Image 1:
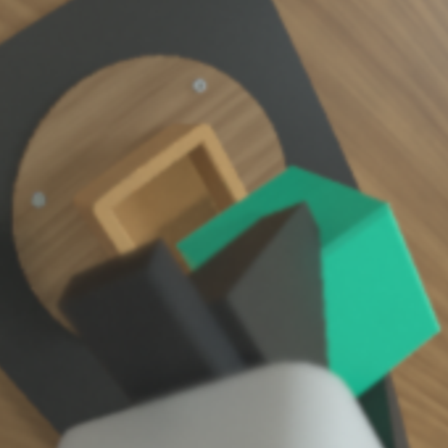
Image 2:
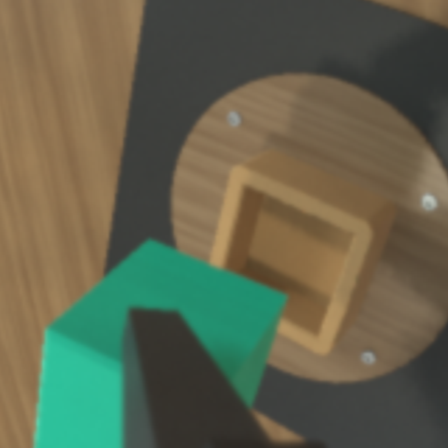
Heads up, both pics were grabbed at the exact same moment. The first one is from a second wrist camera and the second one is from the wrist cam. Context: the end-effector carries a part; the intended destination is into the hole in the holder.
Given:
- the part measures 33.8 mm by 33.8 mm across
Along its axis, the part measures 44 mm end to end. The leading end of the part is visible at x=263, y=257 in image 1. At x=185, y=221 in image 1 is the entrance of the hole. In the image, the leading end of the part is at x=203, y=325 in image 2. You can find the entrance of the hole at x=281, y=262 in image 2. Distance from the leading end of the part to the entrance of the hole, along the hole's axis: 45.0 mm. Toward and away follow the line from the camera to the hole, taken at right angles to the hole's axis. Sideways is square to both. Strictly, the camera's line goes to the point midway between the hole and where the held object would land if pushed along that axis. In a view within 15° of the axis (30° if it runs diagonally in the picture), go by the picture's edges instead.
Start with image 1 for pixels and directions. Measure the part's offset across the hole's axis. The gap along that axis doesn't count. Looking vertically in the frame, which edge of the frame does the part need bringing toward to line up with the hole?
The top edge
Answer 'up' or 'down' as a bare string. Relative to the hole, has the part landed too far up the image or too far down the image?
down
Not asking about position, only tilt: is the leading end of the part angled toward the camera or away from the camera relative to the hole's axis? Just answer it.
Away
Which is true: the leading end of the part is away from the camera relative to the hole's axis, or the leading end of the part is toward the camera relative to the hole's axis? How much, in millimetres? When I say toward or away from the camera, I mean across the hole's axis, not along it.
1.1 mm away
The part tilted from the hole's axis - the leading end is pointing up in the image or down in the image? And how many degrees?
7° up
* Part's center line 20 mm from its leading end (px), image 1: x=300, y=283
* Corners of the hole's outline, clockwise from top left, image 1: x=111, y=209, x=202, y=143, x=252, y=232, x=170, y=298
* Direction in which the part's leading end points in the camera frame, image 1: [-0.49, -0.37, 0.79]
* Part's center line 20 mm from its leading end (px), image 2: x=166, y=370
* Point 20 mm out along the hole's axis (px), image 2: x=248, y=289
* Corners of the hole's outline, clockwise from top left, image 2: x=244, y=185, x=353, y=235, x=317, y=337, x=218, y=286
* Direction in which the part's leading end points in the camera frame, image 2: [0.51, -0.41, 0.76]
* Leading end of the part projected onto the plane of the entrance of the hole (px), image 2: x=287, y=257
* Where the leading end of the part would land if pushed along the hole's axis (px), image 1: x=186, y=229
